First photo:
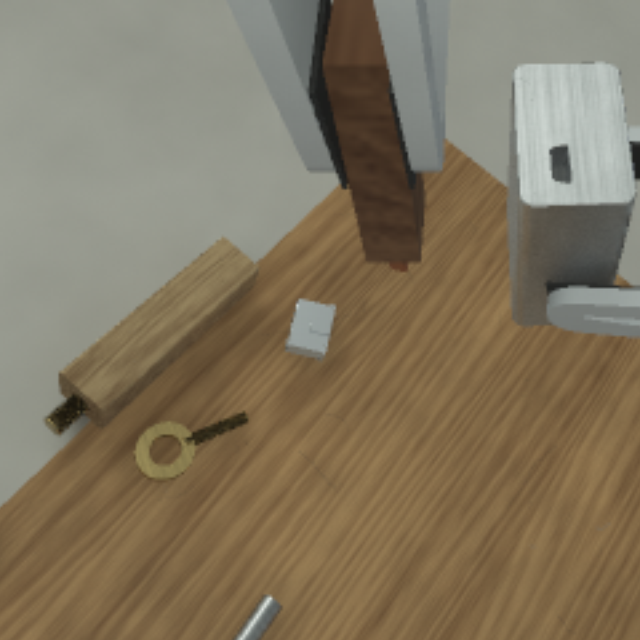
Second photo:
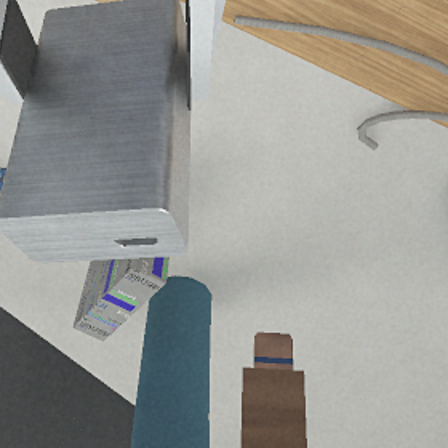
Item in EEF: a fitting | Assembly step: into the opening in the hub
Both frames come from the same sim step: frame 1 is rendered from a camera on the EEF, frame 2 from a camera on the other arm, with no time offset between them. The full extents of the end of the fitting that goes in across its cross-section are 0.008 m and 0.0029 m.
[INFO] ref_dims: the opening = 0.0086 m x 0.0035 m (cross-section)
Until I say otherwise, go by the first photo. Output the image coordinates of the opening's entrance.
(560, 163)
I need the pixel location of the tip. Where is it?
(401, 253)
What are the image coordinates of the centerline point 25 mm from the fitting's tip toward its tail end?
(385, 160)
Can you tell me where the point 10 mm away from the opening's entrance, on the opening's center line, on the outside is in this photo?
(564, 132)
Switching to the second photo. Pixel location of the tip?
(273, 334)
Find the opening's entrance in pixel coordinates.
(137, 242)
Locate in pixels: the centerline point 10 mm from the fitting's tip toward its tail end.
(273, 387)
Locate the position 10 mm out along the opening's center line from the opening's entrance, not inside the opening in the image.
(132, 296)
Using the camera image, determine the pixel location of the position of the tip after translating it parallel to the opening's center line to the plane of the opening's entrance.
(269, 285)
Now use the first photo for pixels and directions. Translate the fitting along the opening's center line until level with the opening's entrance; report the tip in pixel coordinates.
(405, 281)
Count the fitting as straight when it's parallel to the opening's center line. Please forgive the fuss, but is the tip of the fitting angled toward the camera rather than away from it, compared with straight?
Yes
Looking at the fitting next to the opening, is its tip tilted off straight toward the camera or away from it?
Its tip is tilted off toward the camera.
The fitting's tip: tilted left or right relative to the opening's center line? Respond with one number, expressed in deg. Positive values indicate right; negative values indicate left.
1.5
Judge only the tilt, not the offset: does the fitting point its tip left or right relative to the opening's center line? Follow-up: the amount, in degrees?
1.5 degrees right
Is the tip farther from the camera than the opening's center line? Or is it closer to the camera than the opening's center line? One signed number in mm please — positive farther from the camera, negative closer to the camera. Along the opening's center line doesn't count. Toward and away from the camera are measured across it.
-24
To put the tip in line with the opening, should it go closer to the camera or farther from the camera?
Farther
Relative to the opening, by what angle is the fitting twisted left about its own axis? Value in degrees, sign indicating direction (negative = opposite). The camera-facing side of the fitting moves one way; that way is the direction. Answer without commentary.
2.4
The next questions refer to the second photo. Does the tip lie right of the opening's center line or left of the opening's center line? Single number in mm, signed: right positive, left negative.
27
